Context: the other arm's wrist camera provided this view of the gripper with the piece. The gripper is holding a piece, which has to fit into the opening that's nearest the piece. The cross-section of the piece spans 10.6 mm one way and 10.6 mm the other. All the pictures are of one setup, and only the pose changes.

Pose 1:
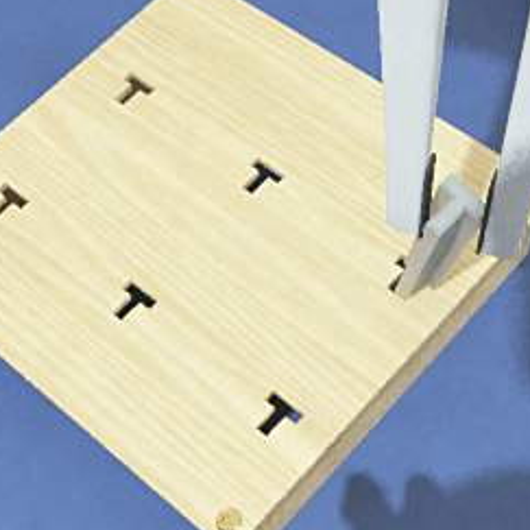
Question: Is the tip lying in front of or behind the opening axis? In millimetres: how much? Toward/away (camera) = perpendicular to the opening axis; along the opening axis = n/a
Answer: 2.1 mm in front
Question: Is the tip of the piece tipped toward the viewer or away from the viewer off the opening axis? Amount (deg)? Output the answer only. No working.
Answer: 19.8° away
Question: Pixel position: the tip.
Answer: [413, 282]
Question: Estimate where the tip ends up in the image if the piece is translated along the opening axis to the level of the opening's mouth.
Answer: [412, 285]
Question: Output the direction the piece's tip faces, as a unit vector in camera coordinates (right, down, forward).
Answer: [0.05, 0.08, 1.00]
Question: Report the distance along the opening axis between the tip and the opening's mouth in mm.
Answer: 1.5 mm

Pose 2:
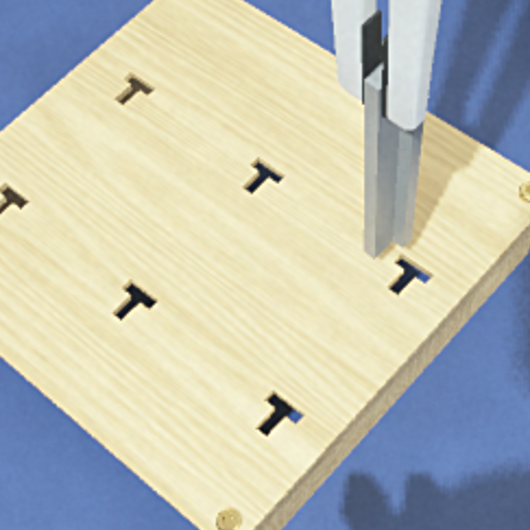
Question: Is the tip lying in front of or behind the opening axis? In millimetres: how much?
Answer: 4.7 mm behind
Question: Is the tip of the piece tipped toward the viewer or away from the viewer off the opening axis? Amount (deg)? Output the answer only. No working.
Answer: 5.9° away
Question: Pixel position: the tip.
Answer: [382, 242]
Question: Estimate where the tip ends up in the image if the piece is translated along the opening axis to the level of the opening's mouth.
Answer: [381, 261]
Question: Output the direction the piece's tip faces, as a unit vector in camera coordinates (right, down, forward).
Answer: [0.09, 0.33, 0.94]
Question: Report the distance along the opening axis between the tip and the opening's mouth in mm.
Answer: 9.0 mm

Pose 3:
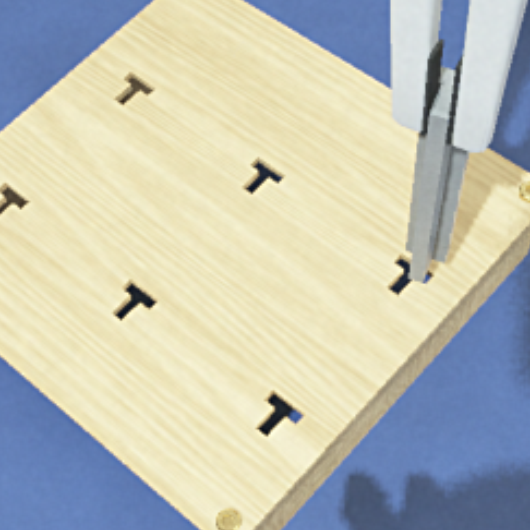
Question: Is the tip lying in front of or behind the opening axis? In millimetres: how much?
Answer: 1.1 mm in front
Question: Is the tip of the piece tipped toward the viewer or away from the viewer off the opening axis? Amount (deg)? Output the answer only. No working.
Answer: 5.9° away
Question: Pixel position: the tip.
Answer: [422, 264]
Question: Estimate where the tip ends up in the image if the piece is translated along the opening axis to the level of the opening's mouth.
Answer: [420, 282]
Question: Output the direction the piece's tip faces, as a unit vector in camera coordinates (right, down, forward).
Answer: [0.09, 0.33, 0.94]
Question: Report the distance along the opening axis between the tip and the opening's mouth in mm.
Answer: 8.8 mm
